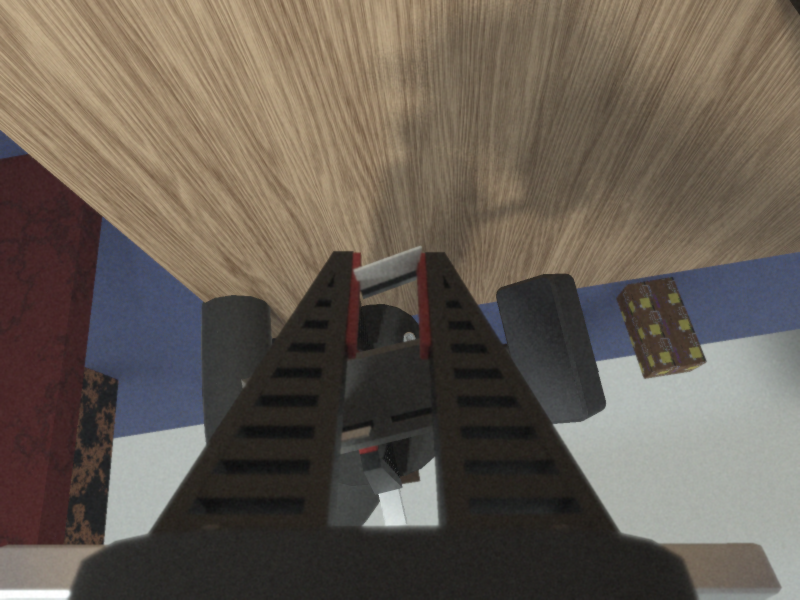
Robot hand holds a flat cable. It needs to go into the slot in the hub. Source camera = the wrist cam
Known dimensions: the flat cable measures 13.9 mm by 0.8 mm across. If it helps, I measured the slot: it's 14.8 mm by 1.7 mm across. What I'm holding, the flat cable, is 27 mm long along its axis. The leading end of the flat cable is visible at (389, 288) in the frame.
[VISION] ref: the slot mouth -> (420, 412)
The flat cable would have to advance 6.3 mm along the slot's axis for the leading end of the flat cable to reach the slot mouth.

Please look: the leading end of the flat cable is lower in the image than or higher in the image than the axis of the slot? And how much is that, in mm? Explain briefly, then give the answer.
Tip at (389, 288), slot at (420, 412)
Gap along the axis ≈ 6.3 mm
Pushed straight in, it lands at (389, 292)
Its miss has a component of 120.4 px up in the image
Scale that way ≈ 3.95 px/mm
Offset = 120.4 / 3.95 = 30.5 mm
Final answer: 30.5 mm higher
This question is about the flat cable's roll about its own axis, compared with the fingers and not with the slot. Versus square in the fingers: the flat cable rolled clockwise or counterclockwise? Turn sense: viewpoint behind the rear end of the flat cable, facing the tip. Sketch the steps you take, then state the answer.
Across its tip, its midline runs from (362, 297) to (415, 278)
Square in the fingers, that would run from (361, 288) to (417, 288)
So it's rolled about 21° counterclockwise
Final answer: Counterclockwise
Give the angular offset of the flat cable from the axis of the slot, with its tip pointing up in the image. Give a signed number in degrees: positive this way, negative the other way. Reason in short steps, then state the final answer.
Tip at (389, 288)
20 mm back along its center line: (388, 267)
If it were straight, that would be at (389, 271)
The difference has a component of 3.5 px up in the image
At about 4.73 px/mm, that's 3.5 / 4.73 = 0.7 mm
Its rear end leans asin(0.7 / 20) = 2° that way, so its tip points down in the image
Final answer: -2
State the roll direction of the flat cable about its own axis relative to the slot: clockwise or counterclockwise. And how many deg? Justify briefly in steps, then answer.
Across its tip, its midline runs from (362, 297) to (415, 278)
Matched to the slot, that would run from (361, 294) to (416, 281)
So it's rolled about 7° counterclockwise
Final answer: 7° counterclockwise
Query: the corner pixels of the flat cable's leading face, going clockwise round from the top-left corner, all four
(362, 296), (415, 277), (416, 280), (363, 299)
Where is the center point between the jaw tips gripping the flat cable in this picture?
(389, 259)
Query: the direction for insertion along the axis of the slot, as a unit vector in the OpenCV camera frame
[-0.02, 0.15, 0.99]
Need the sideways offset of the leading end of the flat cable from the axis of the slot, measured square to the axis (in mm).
31.5
